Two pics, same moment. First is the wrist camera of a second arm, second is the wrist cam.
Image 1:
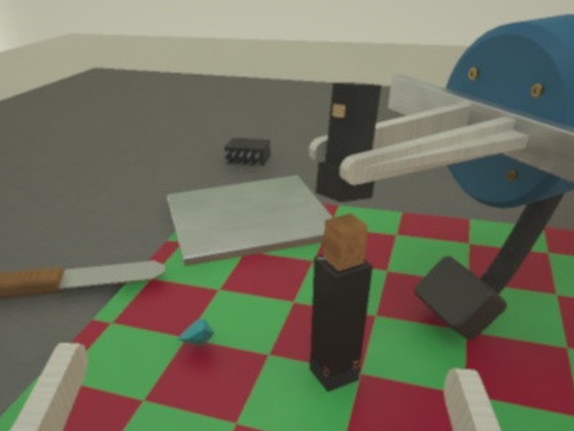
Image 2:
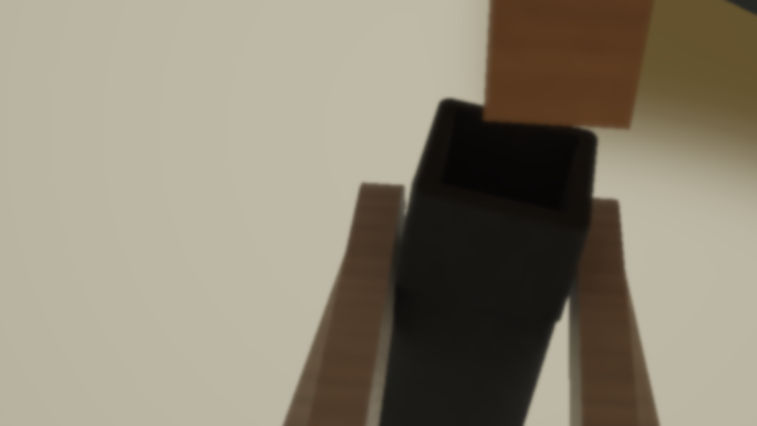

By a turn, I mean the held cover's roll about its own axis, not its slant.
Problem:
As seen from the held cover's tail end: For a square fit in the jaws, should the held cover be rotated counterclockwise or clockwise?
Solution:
Clockwise

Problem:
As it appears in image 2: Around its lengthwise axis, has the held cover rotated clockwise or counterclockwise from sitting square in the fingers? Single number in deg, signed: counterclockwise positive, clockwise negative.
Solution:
-6

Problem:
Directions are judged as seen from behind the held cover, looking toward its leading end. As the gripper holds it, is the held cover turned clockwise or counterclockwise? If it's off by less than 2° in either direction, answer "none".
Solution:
Counterclockwise

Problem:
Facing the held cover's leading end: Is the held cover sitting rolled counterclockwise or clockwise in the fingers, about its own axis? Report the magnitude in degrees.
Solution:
6° clockwise
